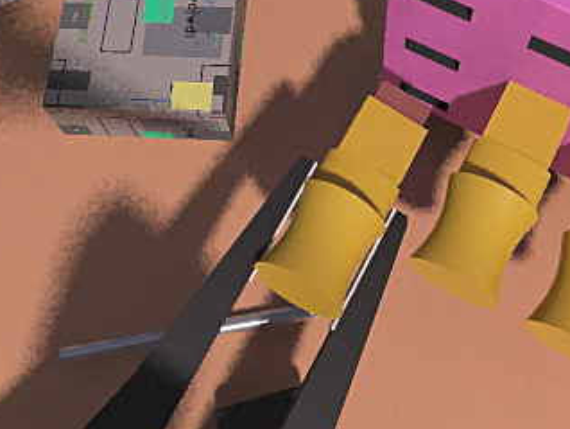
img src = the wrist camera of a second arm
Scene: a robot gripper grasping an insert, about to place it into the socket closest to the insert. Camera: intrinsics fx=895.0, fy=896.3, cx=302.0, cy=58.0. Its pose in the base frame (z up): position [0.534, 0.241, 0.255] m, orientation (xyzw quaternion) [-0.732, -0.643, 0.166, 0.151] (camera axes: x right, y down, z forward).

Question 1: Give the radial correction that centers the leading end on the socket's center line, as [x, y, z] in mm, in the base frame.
[0.9, 1.3, 5.8]

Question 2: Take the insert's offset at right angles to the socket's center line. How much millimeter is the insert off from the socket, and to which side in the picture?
1 mm to the left

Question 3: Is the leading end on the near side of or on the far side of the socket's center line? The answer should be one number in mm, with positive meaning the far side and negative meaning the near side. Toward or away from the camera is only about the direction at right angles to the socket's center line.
+6

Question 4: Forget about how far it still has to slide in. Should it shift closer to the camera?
Yes

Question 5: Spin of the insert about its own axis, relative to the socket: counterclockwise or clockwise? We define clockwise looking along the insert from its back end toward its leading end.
Clockwise

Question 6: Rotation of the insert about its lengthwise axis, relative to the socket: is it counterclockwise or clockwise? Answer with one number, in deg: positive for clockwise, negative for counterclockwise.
+12.7

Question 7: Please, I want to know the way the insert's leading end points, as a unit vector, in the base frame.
[-0.81, 0.57, -0.15]

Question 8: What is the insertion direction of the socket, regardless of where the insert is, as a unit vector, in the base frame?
[-0.81, 0.59, 0.00]

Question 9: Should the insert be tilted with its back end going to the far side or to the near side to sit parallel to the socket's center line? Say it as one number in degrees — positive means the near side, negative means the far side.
-8.4
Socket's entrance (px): (431, 54)
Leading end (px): (404, 98)
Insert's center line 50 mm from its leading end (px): (315, 258)
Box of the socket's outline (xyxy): [404, 36, 460, 72]
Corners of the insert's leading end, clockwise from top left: (385, 80), (430, 107), (423, 115), (379, 88)
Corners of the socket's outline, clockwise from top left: (405, 36), (460, 61), (457, 72), (404, 48)
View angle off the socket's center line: 64.7 deg
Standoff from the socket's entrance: 12 mm
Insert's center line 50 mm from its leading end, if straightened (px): (313, 266)
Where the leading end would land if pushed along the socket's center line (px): (424, 61)
